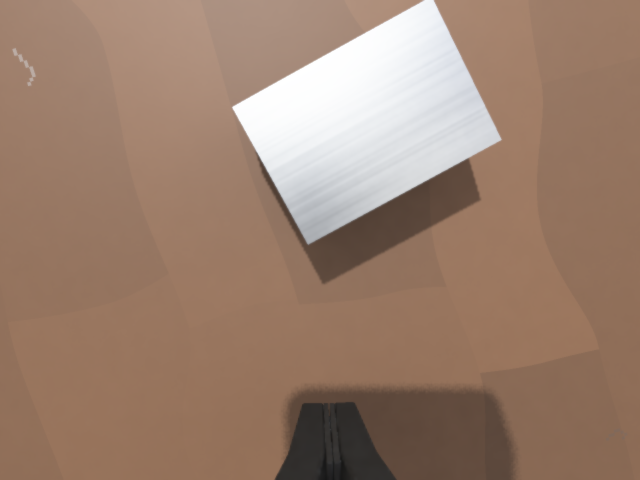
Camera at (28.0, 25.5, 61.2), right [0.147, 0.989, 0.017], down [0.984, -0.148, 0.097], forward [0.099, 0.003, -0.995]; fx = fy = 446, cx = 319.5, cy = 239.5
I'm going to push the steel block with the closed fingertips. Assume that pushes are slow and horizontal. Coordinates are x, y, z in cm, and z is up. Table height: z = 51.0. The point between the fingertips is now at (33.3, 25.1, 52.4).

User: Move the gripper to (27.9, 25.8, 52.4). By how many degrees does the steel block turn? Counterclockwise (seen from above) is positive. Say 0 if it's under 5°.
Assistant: -29
